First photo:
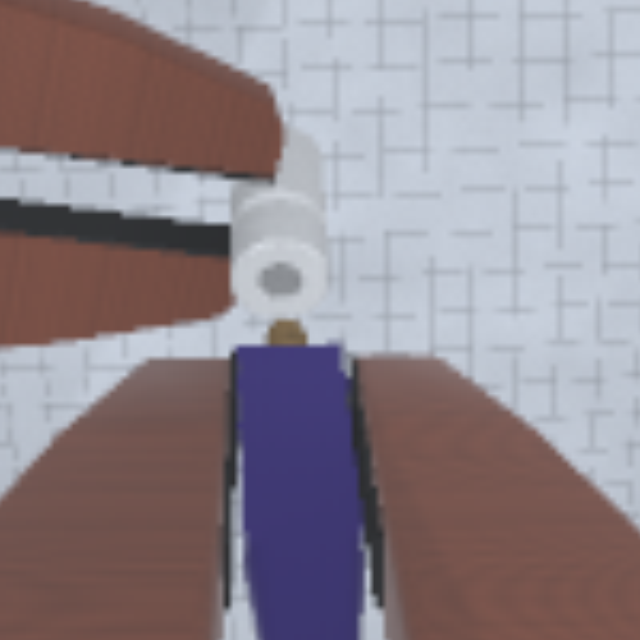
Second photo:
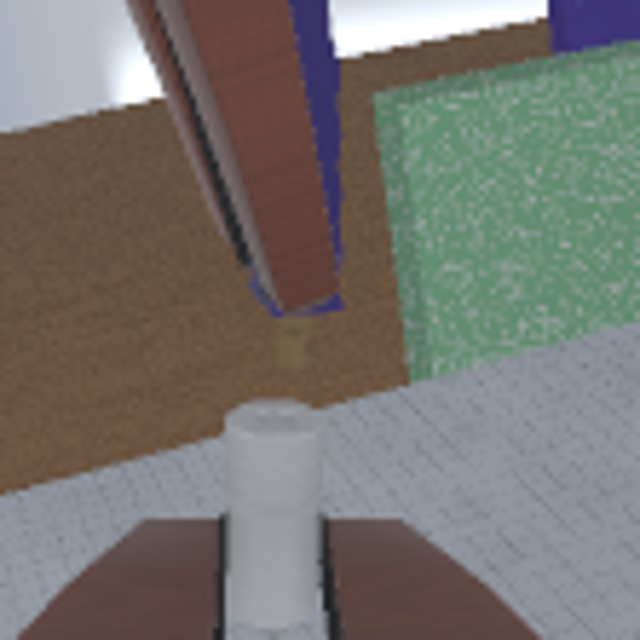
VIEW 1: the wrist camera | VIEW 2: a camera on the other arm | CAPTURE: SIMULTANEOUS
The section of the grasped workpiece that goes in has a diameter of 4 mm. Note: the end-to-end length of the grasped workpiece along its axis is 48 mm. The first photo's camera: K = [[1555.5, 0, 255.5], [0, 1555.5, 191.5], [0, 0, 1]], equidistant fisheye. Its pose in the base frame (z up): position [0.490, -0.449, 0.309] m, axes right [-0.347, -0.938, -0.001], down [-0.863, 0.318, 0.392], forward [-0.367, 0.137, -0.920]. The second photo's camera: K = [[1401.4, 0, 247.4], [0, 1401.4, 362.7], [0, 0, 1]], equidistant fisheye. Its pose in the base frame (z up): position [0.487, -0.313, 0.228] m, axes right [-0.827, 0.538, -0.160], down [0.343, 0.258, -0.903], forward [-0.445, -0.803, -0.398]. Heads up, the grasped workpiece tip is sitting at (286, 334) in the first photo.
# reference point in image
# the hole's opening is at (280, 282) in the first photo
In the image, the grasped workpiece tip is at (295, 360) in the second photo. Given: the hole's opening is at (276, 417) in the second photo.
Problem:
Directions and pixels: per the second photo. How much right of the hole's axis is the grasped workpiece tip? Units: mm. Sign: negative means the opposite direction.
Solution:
+1.8
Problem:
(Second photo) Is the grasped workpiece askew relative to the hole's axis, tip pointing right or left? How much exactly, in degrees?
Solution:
Hard to tell from this view: probably between 22° left and 13° right. A closer look or another angle would help.
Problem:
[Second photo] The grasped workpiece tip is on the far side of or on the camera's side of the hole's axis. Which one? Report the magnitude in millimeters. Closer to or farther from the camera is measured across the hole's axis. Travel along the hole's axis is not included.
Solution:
Far side, 1.0 mm
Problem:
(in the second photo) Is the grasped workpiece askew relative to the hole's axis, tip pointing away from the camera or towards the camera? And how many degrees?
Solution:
Can't tell exactly from this view: somewhere between 15° towards and 24° away. A closer look or another angle would help.
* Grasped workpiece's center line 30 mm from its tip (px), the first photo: (302, 542)
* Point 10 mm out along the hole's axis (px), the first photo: (281, 344)
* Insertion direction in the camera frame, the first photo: [0.00, -0.56, 0.83]
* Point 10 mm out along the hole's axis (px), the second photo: (279, 326)
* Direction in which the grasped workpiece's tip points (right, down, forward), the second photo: [0.03, 0.94, 0.34]
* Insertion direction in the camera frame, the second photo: [-0.03, 0.93, 0.36]
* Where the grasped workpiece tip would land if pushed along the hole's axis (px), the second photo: (293, 414)
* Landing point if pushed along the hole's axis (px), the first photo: (285, 297)
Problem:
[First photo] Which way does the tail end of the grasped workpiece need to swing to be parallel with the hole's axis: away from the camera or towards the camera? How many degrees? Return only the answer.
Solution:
Away, 3°
